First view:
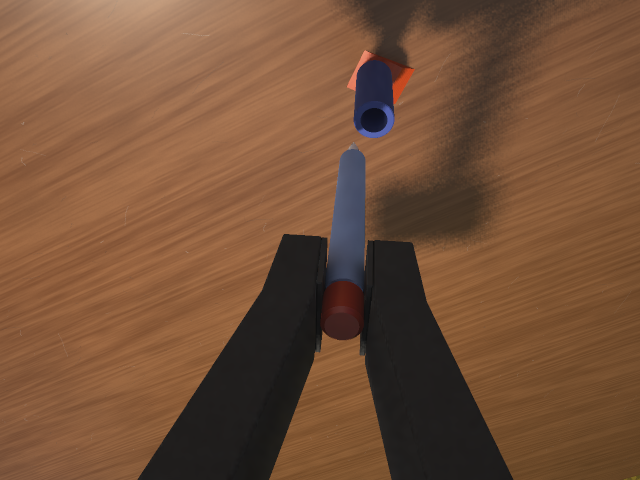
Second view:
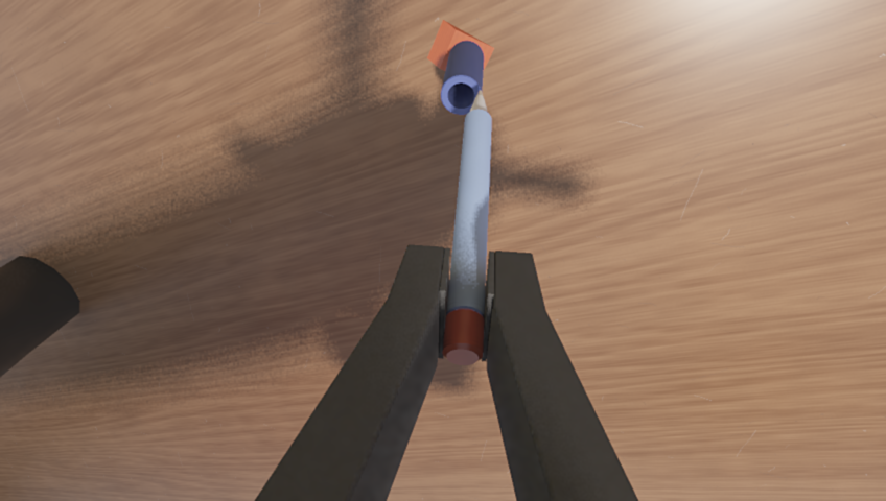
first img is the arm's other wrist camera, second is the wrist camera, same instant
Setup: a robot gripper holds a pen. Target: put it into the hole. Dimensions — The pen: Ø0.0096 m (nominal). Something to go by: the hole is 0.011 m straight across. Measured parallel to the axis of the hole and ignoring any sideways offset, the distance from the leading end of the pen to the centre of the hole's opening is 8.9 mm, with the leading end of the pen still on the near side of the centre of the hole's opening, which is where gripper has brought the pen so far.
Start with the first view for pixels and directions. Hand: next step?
Swing the pen's back end 9 degrees away from the camera, pivoting on its leading end. Move the pen 7.9 mm right and 5.7 mm towards the camera. Then guide it straight in.
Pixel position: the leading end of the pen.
(353, 143)
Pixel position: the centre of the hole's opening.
(373, 120)
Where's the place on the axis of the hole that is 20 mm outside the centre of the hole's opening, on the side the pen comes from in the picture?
(373, 144)
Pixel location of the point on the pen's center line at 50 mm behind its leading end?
(350, 196)
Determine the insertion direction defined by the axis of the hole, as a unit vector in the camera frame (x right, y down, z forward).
[0.08, -0.63, 0.77]
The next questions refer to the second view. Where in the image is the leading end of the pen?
(480, 91)
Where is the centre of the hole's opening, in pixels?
(461, 95)
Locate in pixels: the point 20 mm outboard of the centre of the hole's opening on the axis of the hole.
(458, 117)
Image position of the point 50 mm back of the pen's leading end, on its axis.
(474, 176)
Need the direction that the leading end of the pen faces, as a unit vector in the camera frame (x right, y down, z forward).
[0.08, -0.75, 0.66]
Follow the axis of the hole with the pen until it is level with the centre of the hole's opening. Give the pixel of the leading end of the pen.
(480, 82)
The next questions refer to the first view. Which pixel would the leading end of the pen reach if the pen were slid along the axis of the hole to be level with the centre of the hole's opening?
(354, 132)
